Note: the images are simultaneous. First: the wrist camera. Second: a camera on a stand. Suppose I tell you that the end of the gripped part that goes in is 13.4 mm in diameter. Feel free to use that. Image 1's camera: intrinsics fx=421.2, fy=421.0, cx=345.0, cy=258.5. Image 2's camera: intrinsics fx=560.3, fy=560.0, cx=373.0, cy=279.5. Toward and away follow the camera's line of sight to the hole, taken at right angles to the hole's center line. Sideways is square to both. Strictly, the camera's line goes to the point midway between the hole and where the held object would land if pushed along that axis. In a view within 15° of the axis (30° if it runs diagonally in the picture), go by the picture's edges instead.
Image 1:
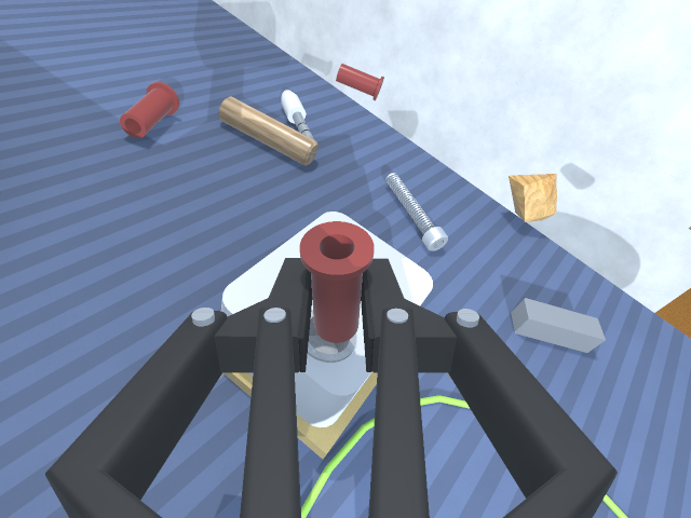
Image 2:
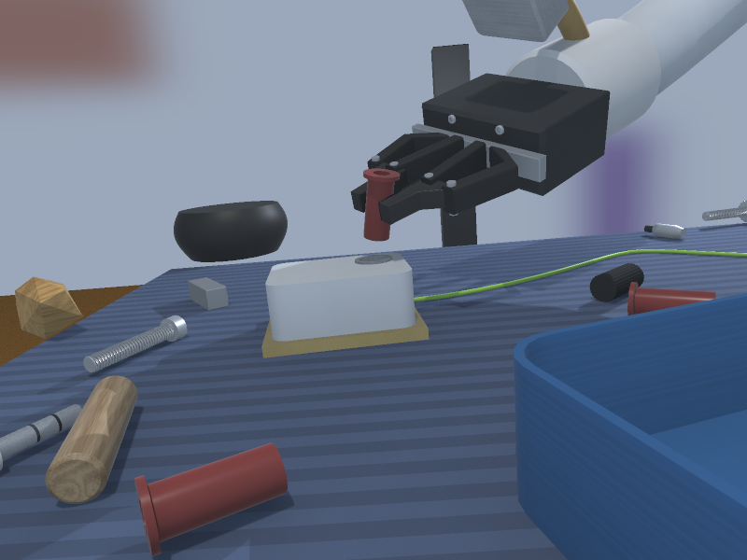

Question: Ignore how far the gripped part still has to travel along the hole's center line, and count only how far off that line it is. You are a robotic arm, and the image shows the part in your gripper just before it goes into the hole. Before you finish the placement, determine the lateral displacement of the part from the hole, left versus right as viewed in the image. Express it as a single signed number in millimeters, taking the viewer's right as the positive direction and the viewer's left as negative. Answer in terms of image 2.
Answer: +2 mm
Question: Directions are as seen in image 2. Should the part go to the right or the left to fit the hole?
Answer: It should go to the left.
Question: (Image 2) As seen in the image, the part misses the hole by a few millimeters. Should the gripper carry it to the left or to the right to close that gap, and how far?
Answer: To the left, 2 mm
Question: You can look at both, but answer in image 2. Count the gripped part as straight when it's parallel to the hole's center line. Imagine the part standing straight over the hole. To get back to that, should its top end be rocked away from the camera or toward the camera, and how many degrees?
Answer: Away from the camera, 11.7 degrees.
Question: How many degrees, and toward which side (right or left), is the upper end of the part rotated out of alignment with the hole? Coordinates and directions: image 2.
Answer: 8.9° to the right
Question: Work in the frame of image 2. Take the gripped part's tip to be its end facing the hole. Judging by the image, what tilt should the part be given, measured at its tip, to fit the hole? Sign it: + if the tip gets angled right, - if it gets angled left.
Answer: 8.9°
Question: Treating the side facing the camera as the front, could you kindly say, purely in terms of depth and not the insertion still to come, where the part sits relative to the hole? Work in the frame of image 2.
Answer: Behind it
